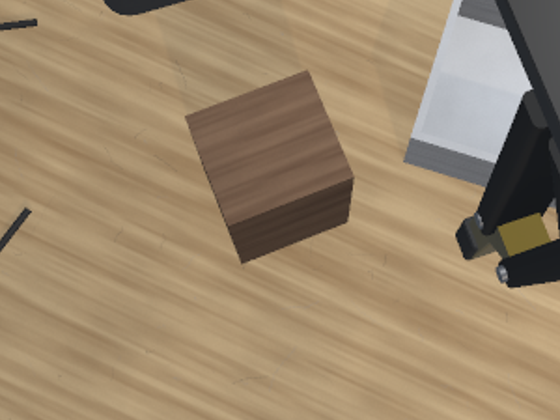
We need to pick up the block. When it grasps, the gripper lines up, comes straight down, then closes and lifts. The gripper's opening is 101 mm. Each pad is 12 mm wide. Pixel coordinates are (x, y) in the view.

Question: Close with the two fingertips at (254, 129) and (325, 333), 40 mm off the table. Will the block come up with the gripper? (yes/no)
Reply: no
